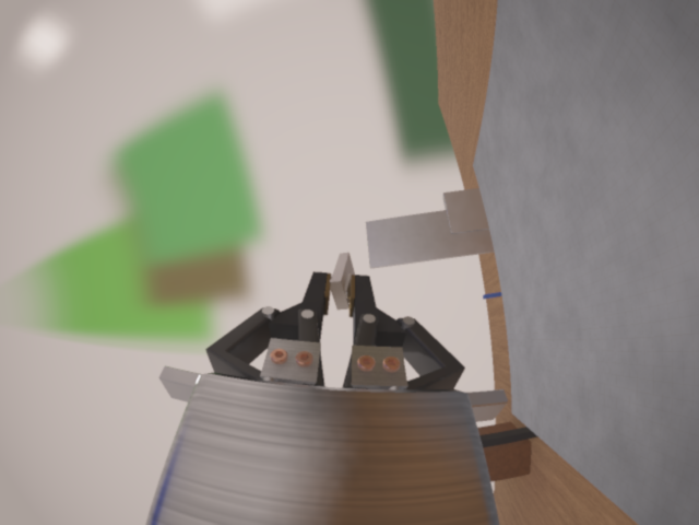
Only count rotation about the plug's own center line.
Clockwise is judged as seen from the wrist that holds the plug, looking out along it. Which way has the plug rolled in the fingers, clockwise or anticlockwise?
Anticlockwise
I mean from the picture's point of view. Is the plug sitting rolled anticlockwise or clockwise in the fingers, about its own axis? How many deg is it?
Anticlockwise, 17.6 degrees
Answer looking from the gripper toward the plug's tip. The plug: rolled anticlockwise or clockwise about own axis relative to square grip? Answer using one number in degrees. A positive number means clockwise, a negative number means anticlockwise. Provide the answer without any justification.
-17.6
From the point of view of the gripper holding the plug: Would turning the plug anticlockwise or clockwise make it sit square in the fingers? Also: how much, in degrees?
Clockwise, 17.6 degrees
